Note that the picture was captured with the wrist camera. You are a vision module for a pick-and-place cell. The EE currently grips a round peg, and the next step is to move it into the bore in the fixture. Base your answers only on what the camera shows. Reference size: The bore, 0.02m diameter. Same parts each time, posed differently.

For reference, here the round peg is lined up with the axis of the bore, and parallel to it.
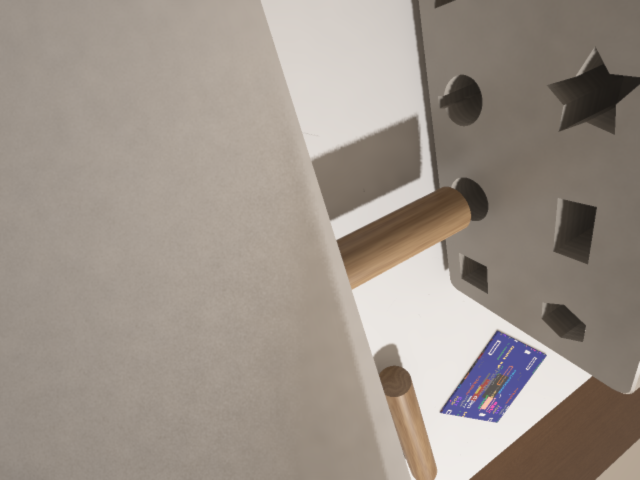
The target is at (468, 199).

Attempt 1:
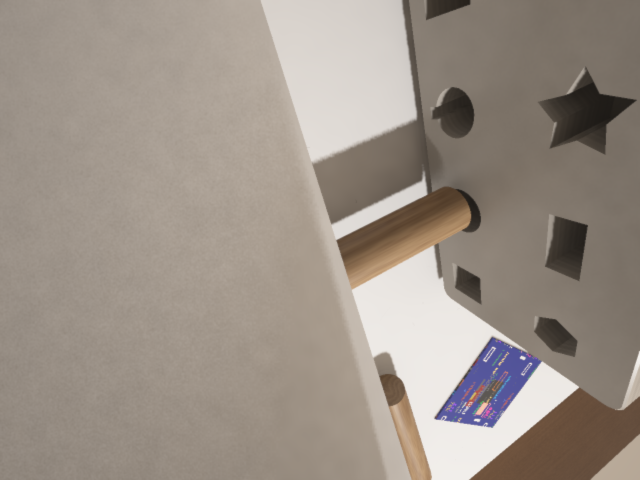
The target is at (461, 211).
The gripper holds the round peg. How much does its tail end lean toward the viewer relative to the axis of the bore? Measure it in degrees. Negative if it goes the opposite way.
0
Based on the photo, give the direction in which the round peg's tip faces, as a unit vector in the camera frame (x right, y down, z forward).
[0.87, -0.43, 0.22]

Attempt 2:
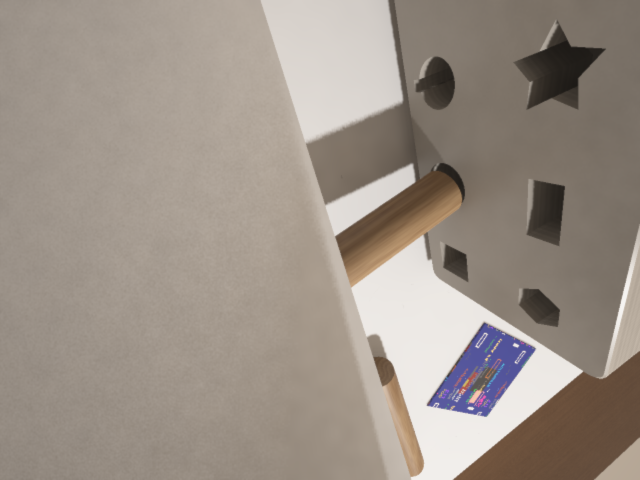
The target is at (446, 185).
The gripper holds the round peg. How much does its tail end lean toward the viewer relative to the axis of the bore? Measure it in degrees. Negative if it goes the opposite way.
1
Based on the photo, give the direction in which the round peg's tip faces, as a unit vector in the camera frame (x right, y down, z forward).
[0.81, -0.54, 0.25]

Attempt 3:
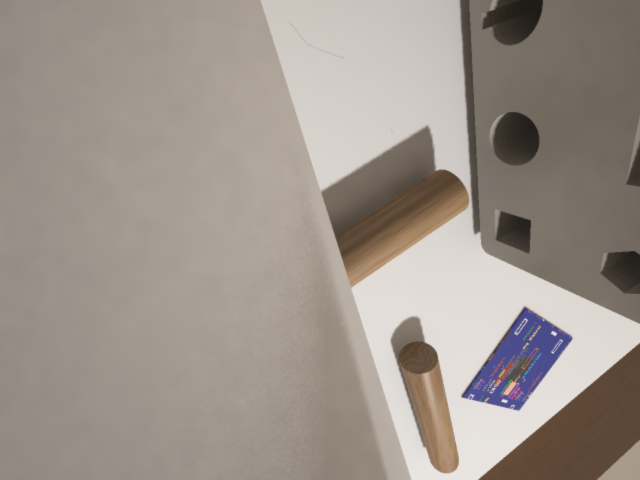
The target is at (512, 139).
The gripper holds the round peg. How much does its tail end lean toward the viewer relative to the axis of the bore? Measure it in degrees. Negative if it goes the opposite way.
-4
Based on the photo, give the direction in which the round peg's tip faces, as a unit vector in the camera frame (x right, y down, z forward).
[0.83, -0.53, 0.16]

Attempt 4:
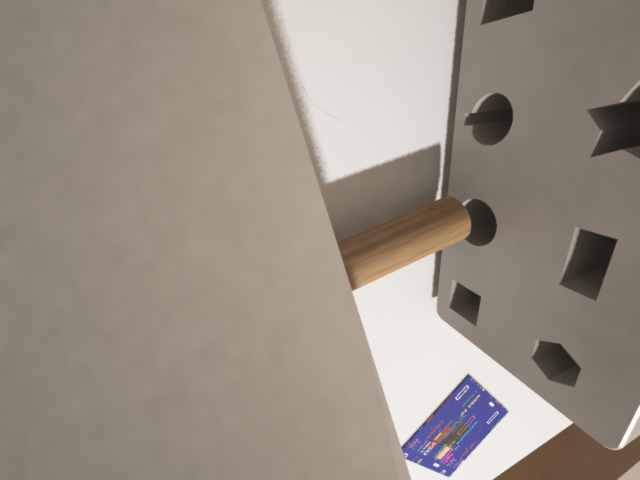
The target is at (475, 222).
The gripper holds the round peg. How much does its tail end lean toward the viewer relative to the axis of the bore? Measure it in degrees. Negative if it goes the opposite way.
-5
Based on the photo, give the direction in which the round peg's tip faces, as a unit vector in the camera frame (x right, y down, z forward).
[0.89, -0.37, 0.26]

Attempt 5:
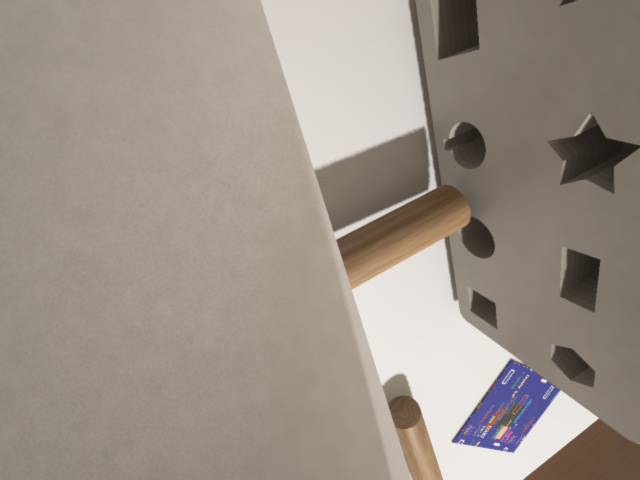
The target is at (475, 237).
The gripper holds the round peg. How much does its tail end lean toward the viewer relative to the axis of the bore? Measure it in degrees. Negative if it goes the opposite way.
1
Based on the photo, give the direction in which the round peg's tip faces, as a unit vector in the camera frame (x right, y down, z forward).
[0.87, -0.44, 0.22]

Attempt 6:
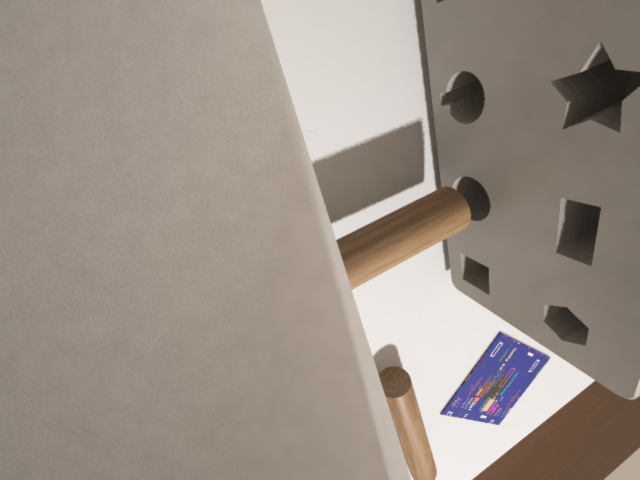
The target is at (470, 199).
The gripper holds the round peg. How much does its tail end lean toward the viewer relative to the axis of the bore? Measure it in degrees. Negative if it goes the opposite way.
1
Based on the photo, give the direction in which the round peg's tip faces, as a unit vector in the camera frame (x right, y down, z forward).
[0.87, -0.43, 0.22]

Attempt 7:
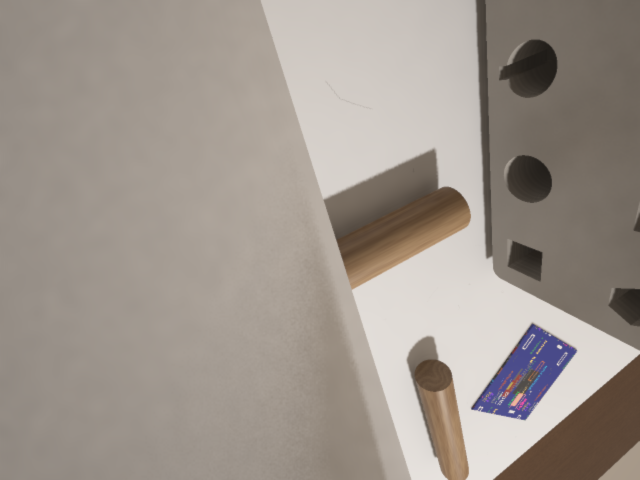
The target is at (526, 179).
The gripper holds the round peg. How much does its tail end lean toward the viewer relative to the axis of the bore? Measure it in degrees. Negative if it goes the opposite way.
0
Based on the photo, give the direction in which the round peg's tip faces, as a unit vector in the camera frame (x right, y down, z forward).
[0.87, -0.43, 0.22]
